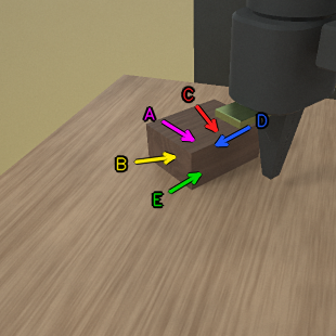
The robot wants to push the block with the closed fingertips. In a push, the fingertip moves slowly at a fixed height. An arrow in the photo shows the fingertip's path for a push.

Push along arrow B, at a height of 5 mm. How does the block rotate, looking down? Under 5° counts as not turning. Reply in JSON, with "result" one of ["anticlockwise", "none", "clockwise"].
{"result": "none"}
